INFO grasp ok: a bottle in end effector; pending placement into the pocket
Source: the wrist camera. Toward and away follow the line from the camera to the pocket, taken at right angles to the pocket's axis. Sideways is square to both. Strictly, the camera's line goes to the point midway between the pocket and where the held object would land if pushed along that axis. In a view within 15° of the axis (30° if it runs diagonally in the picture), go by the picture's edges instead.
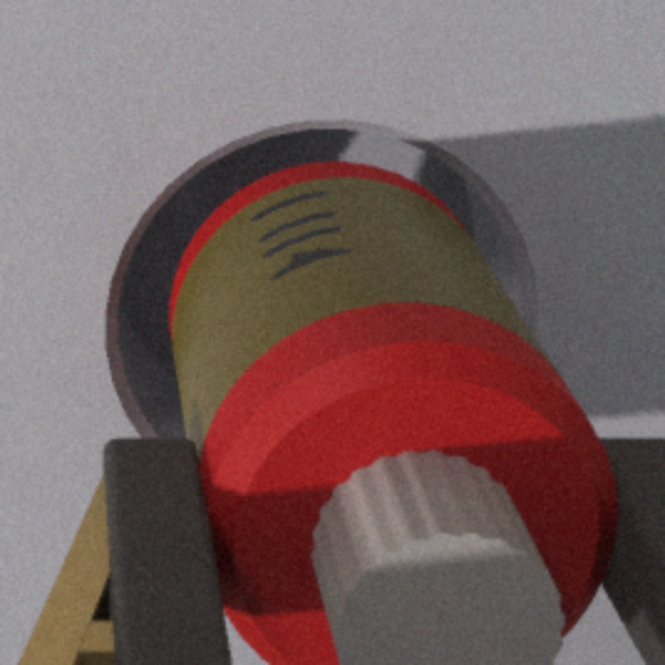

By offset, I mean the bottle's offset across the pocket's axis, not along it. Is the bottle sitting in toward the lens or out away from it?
in
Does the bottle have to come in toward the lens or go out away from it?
out
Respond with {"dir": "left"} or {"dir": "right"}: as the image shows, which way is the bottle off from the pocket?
{"dir": "right"}
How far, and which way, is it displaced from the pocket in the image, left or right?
1.1 mm right
